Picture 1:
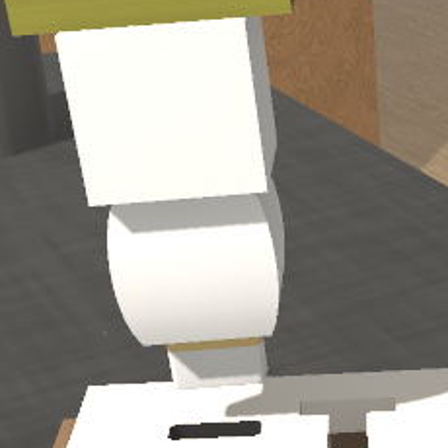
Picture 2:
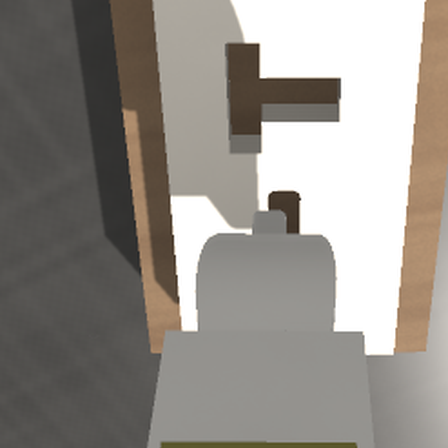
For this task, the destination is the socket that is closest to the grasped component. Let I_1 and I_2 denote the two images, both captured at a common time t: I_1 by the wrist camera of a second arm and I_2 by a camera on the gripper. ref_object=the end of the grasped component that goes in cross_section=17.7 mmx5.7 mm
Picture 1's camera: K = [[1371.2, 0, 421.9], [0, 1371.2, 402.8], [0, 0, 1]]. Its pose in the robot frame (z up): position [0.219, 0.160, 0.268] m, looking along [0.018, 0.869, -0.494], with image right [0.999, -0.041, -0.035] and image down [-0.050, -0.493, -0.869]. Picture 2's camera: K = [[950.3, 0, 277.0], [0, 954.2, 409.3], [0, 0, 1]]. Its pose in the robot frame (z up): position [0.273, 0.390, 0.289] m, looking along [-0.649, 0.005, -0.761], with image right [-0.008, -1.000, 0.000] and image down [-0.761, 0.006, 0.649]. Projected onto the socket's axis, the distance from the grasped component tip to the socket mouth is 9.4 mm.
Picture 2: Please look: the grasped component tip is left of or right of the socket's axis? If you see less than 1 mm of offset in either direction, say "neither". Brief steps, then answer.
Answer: Tip at (269, 252), socket at (284, 234)
Gap along the axis ≈ 9.4 mm
Pushed straight in, it lands at (270, 225)
Its miss has a component of 14.1 px left
Scale that way ≈ 5.41 px/mm
Offset = 14.1 / 5.41 = 2.6 mm
So: left
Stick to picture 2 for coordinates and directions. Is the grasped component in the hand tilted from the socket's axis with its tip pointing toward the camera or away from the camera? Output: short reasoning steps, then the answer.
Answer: Tip at (269, 252)
30 mm back along its center line: (266, 361)
If it were straight, that would be at (268, 355)
The difference has a component of 6.0 px away from the camera
At about 5.22 px/mm, that's 6.0 / 5.22 = 1.1 mm
Its rear end leans asin(1.1 / 30) = 2° that way, so its tip points toward the camera
So: toward
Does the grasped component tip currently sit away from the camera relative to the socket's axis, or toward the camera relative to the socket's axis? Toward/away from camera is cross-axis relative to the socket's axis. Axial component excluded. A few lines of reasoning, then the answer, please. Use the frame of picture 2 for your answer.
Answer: Picture 2: tip at (269, 252), socket at (284, 234)
Picture 1: tip at (221, 380), socket at (215, 430)
Let g be the gap along the axis, d the offset away from picture 2's camera, and s the offset to the right in picture 2
s ≈ -2.6 mm
In picture 2 it looks 2.9 mm out along the axis: 0.5 g + 0.87 d + 0.01 s = 2.9
In picture 1 it looks 9.3 mm out along the axis: 0.87 g + 0.08 d - 0.49 s = 9.3
Solving: g = 9.4 mm, d = -2.0 mm
So: toward
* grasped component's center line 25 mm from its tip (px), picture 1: (201, 260)
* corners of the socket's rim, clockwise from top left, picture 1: (170, 424), (262, 420), (260, 435), (166, 440)
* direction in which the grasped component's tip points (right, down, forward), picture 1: [0.07, 0.87, 0.49]
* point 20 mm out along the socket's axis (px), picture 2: (285, 295)
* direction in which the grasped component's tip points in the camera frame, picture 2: [0.01, -0.68, 0.74]
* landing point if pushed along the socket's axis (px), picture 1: (226, 422)
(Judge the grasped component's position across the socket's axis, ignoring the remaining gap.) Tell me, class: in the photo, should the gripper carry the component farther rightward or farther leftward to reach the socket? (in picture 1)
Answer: It should carry it farther leftward.
